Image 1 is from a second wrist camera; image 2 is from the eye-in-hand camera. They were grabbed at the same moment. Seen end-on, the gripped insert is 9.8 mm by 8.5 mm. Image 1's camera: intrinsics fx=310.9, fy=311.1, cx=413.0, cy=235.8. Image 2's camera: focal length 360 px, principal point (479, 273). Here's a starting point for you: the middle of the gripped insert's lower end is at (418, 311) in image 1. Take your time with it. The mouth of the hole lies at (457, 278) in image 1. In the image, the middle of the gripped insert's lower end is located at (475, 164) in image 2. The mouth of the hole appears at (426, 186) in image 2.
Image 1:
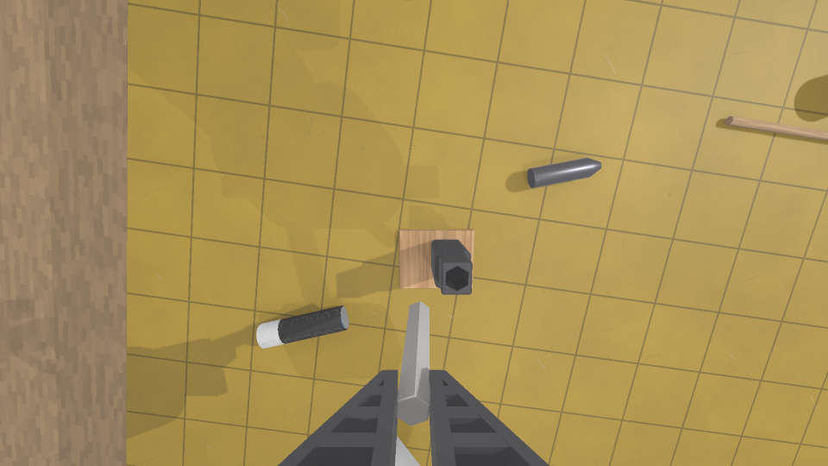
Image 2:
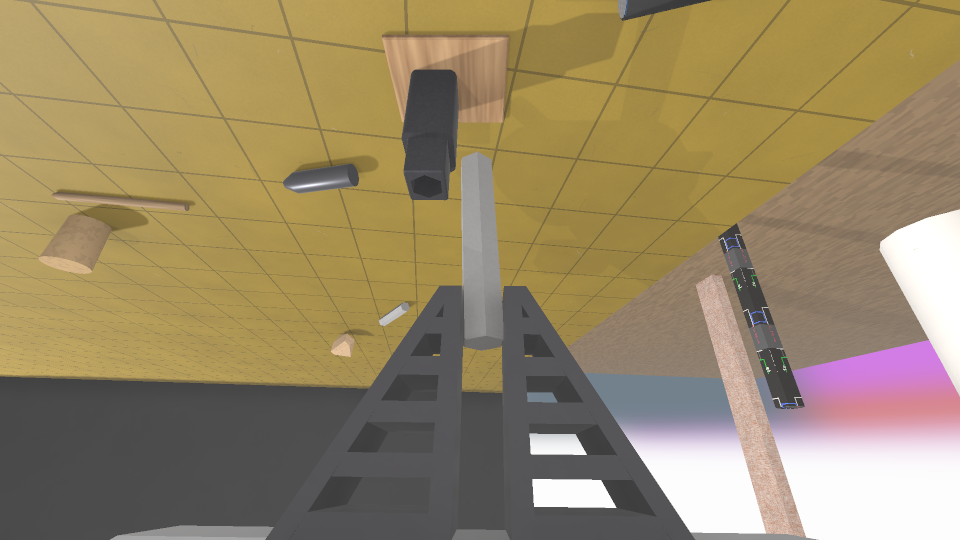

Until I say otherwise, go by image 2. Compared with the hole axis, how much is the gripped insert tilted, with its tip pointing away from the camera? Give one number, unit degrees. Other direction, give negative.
5

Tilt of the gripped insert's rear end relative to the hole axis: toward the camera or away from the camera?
Toward

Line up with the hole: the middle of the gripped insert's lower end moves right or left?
Left

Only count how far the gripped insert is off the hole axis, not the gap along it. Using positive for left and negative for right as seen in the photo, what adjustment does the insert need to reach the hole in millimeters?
+14.7 mm

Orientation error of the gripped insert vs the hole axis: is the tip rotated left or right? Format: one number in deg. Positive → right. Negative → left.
-2

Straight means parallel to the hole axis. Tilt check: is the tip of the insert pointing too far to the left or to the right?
left

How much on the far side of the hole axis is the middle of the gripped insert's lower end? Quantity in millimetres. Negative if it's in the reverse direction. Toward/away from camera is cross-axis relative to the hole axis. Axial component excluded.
-15.4

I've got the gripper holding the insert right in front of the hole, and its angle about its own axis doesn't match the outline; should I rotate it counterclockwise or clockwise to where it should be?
Rotate it 6° counterclockwise.

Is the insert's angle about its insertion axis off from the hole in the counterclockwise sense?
No.
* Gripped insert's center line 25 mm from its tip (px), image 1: (416, 344)
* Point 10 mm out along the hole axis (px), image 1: (460, 285)
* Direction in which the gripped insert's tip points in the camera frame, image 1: [0.05, -0.23, 0.97]
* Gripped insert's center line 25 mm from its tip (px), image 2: (478, 232)
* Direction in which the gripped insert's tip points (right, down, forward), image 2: [-0.04, -0.85, 0.52]
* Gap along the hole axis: 2.9 mm
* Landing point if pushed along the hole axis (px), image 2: (476, 156)
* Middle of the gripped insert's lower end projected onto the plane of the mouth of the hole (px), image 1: (418, 308)

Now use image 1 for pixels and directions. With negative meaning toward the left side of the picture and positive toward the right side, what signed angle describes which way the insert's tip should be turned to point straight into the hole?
-4°

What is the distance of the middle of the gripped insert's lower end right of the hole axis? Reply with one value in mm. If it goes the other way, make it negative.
-19.1
